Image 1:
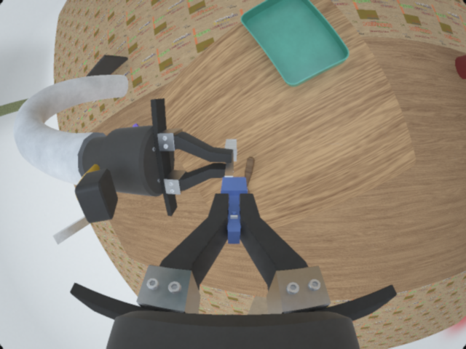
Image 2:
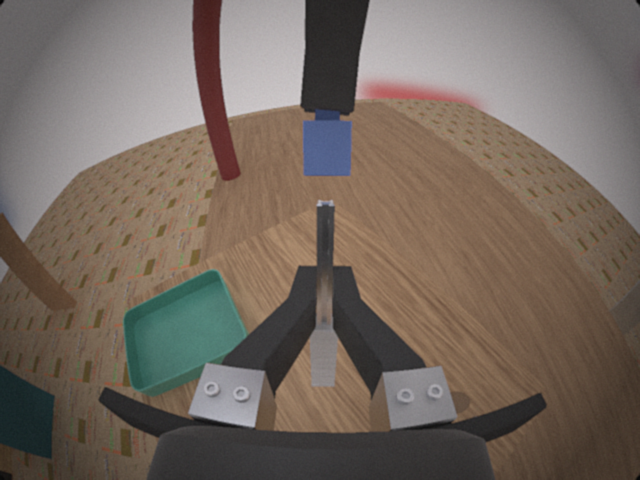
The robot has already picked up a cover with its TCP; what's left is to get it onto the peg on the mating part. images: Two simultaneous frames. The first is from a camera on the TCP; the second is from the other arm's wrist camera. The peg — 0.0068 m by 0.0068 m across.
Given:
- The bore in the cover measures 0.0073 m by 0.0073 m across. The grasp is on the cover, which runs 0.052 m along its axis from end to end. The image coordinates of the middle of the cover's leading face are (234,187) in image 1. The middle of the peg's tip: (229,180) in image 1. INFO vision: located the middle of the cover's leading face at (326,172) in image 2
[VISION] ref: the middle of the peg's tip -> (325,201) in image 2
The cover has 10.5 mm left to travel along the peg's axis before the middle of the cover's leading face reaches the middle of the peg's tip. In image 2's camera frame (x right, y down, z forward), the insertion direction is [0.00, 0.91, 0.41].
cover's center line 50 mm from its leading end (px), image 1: (233,235)
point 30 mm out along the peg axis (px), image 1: (227,201)
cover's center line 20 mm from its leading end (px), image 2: (327,120)
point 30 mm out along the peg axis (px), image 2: (326,121)
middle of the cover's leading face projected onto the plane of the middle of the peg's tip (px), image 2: (326,199)
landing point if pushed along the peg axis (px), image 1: (234,180)

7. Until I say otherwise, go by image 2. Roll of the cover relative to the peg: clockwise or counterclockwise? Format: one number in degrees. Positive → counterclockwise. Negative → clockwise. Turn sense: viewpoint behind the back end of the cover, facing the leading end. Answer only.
0

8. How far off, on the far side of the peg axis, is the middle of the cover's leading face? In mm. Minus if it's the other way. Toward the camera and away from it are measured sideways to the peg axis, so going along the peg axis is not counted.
4.0

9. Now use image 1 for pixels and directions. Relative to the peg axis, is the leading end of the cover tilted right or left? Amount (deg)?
0°

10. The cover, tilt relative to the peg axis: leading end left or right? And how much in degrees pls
0°
